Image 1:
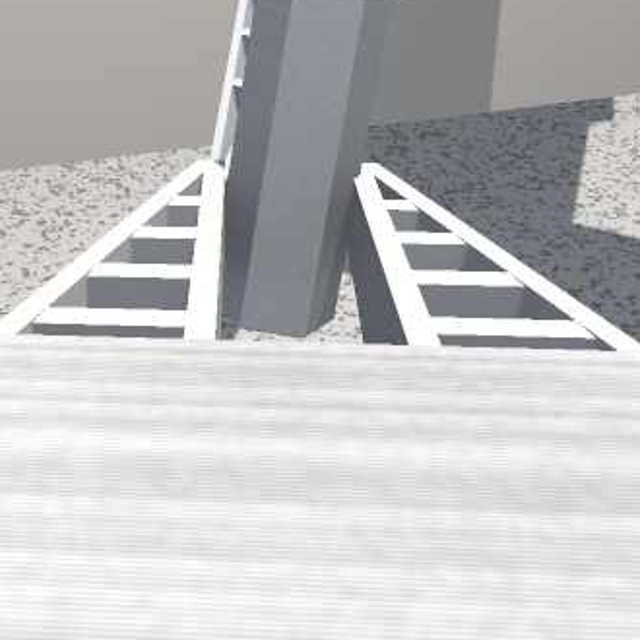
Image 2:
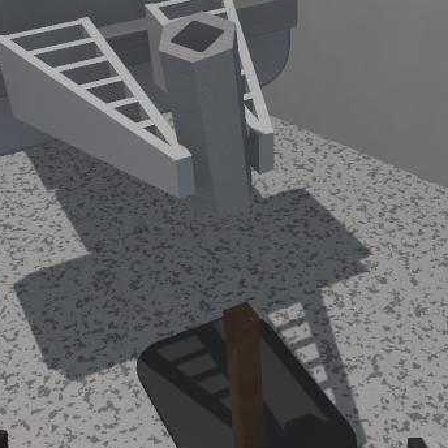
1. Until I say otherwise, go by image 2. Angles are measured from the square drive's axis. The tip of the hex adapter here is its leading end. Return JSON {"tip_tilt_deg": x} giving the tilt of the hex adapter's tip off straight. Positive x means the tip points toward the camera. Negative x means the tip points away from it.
{"tip_tilt_deg": -13}
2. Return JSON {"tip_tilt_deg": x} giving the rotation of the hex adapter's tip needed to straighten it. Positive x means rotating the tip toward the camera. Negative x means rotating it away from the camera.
{"tip_tilt_deg": 13}
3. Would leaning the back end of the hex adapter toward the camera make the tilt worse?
Yes
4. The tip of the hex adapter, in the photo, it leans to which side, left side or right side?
right
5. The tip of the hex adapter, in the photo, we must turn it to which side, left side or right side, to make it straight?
left
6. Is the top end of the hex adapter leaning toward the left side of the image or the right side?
Left side
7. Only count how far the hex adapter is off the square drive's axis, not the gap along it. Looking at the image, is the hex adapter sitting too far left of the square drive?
Yes
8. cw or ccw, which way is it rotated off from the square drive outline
ccw
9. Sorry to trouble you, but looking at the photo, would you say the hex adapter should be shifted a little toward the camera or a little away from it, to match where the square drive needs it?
toward
